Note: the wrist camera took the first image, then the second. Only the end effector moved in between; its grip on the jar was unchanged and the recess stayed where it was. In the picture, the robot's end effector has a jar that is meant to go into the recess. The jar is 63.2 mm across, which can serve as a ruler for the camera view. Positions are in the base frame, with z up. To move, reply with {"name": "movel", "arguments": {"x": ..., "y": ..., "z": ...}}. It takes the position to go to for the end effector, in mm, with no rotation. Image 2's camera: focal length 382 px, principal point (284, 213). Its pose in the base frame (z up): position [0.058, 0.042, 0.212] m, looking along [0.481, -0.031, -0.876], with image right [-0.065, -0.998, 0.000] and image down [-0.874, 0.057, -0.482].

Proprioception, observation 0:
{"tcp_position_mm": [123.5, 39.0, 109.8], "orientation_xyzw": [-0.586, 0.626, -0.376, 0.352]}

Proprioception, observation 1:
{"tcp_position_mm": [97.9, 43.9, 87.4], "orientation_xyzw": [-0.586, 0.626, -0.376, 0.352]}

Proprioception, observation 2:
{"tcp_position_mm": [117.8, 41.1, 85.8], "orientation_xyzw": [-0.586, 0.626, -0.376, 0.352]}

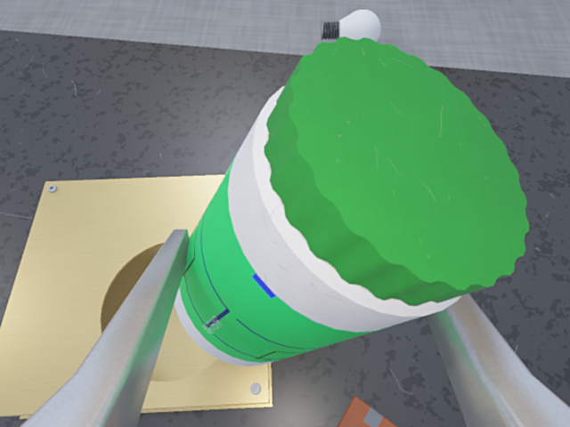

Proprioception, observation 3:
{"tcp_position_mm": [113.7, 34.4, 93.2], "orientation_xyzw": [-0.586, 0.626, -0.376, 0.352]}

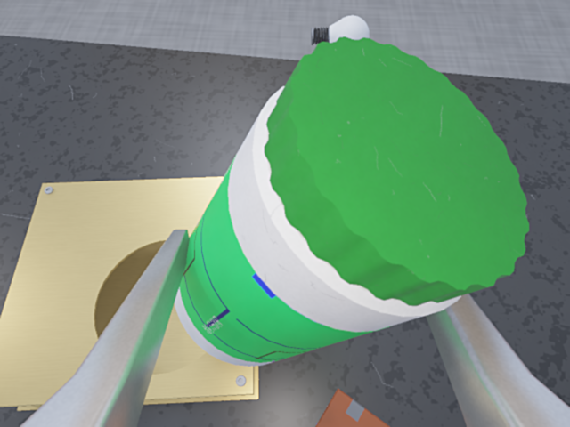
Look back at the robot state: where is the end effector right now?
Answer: [113.7, 34.4, 93.2]

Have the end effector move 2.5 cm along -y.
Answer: {"name": "movel", "arguments": {"x": 113.7, "y": 9.4, "z": 93.2}}

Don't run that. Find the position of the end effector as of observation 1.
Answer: [97.9, 43.9, 87.4]
